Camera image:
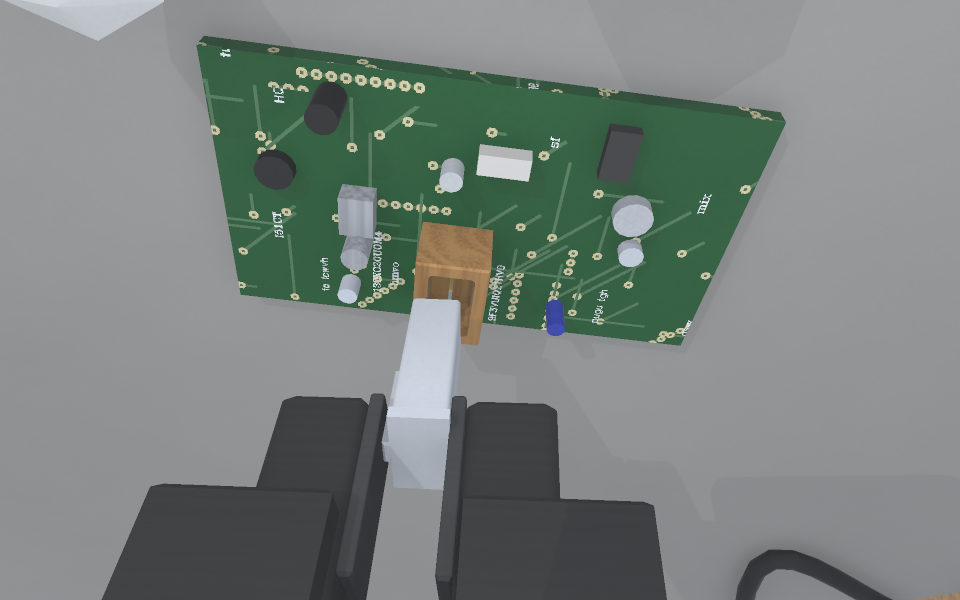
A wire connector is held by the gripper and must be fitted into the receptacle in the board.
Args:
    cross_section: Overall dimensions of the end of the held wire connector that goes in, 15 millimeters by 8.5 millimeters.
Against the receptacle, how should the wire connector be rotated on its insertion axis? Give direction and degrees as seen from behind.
Clockwise 6°

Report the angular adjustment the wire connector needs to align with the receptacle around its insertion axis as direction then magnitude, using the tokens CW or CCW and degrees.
CW 6

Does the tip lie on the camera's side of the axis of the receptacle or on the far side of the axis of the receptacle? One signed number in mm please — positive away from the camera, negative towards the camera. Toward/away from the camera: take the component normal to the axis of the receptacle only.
-0.5

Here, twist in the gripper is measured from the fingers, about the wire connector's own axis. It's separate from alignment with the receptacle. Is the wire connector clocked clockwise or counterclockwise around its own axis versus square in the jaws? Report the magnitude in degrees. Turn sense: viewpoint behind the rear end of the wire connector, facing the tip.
1 degree clockwise

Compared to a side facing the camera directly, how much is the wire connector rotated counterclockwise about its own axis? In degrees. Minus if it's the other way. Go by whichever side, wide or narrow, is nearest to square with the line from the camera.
7

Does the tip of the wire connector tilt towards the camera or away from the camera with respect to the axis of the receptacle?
away
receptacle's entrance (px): [448, 307]
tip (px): [437, 330]
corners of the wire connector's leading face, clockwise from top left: [412, 297], [460, 299], [460, 360], [416, 359]
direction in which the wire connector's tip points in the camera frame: [0.04, -0.62, 0.79]
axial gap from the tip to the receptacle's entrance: 6.9 mm
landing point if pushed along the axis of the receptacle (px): [441, 304]
